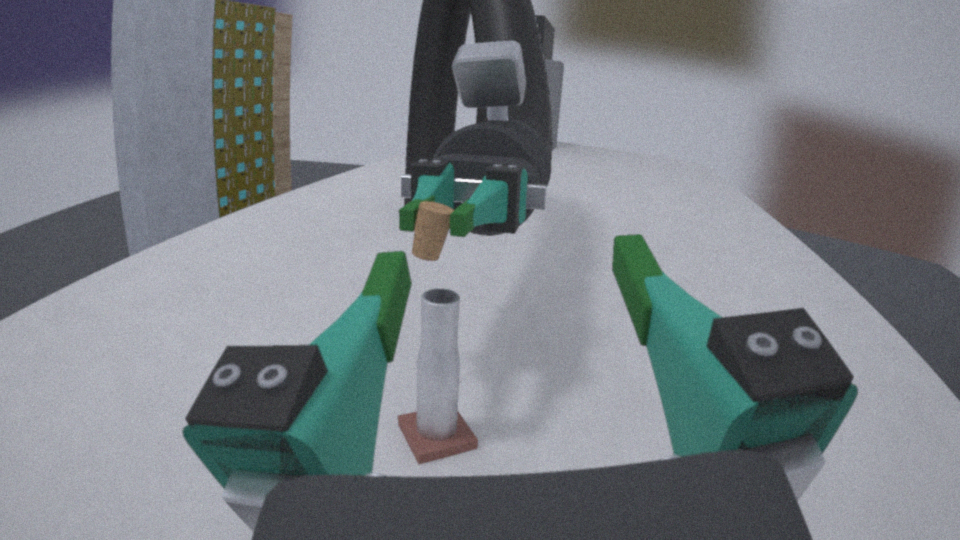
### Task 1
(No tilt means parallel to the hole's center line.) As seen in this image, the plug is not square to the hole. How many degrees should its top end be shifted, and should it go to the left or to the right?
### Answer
11 degrees, to the left
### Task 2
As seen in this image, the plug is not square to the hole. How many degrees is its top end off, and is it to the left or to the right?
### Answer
11 degrees, to the right
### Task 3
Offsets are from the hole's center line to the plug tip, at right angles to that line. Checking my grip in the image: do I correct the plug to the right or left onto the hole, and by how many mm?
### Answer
Right, 8 mm
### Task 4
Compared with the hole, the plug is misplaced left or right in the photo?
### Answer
Left
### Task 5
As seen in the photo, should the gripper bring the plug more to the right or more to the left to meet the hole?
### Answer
It should bring it more to the right.
